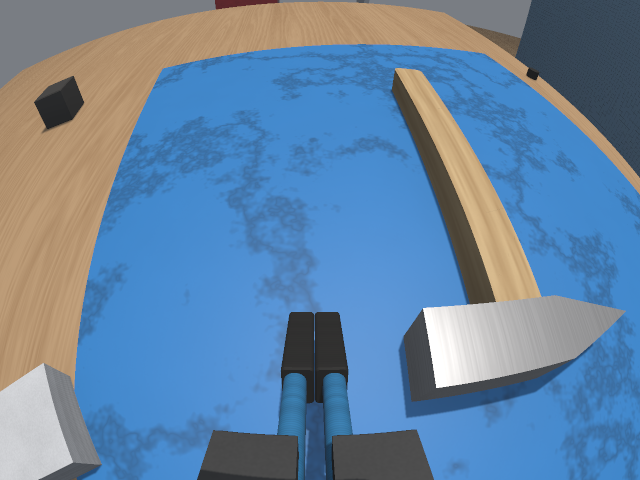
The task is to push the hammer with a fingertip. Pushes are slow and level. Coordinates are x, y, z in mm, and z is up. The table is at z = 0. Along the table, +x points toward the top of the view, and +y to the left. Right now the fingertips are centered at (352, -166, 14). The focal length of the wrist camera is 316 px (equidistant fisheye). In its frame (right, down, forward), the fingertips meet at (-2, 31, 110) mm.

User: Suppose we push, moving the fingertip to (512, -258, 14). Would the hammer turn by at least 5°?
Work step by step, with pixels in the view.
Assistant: The push goes from (314, 327) to (441, 111).
In the view, it goes mostly up.
The center of mass is at (506, 312).
The push's line passes left of the center of mass.
Pushing up, left of the center of mass, turns it clockwise.
Answer: Yes

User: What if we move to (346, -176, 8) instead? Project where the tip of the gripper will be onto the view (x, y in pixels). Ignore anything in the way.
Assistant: (341, 346)

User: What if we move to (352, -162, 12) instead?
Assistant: (305, 327)

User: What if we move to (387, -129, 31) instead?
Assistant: (221, 220)

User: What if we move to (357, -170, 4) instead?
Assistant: (325, 323)

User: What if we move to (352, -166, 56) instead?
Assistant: (314, 262)
